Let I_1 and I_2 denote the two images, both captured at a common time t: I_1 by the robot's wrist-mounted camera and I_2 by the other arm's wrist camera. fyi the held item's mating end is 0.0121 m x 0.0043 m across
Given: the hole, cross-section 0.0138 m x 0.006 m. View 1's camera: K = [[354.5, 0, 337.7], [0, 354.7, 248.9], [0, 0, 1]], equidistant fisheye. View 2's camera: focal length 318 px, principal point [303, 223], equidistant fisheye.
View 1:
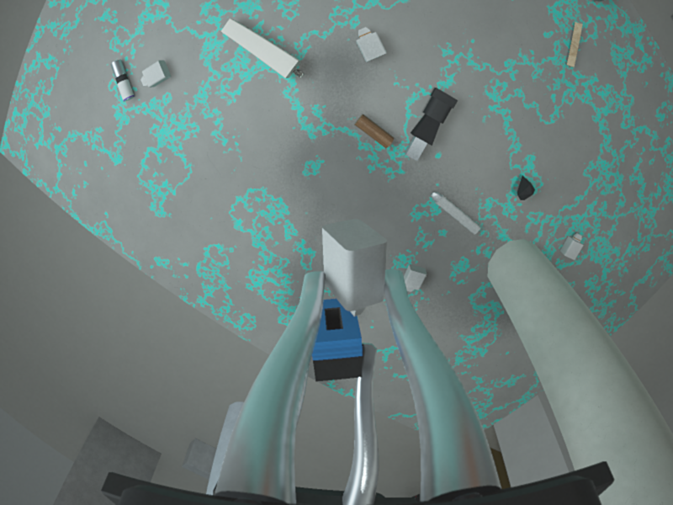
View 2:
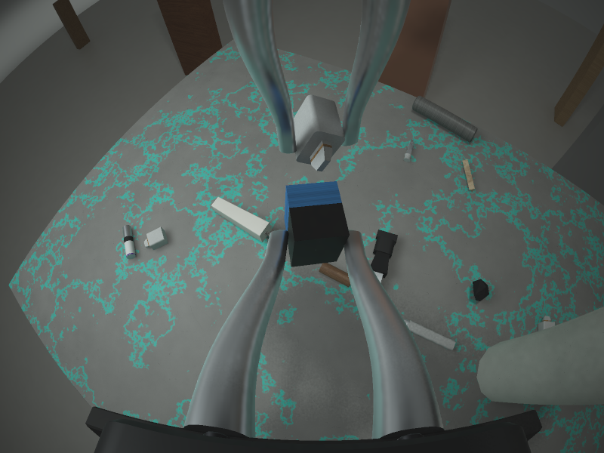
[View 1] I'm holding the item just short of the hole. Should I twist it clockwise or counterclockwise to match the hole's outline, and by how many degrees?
Clockwise, 20 degrees.
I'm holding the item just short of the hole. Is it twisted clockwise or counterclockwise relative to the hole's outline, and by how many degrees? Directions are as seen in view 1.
Counterclockwise, 20 degrees.
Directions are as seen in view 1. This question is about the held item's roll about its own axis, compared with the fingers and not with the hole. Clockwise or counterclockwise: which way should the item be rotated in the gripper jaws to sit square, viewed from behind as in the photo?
Clockwise
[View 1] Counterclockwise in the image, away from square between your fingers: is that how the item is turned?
Yes
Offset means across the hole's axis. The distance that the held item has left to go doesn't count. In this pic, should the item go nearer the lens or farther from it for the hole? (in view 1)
Farther
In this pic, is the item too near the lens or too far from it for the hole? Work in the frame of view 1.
Too near
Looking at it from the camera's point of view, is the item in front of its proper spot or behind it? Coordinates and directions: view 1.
front
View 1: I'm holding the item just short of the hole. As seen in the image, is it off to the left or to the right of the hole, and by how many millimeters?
To the right, 8 mm
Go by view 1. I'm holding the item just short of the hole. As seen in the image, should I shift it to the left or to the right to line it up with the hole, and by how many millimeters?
To the left, 8 mm
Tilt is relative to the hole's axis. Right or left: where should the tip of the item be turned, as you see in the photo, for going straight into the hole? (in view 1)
right
